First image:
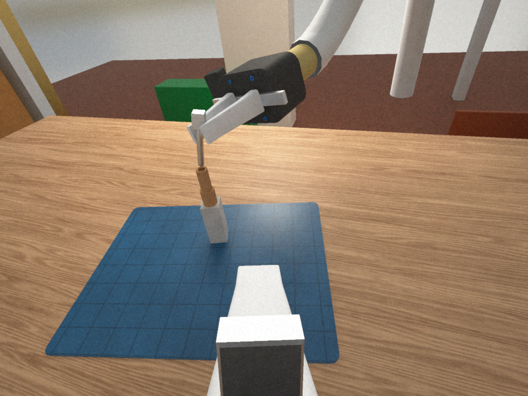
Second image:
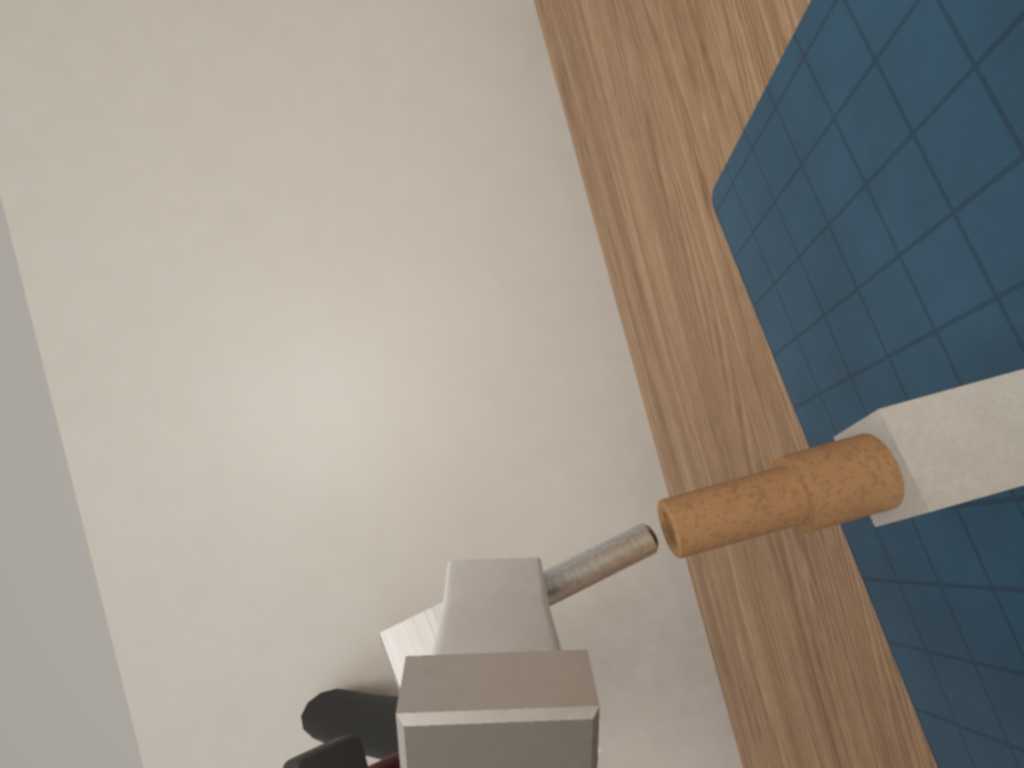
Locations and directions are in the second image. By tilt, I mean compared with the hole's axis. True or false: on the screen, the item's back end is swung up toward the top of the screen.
False

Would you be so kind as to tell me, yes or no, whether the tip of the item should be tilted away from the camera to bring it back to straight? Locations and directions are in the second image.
No

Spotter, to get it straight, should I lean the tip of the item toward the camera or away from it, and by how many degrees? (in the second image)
Toward the camera, 3°

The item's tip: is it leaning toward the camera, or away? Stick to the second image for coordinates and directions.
away
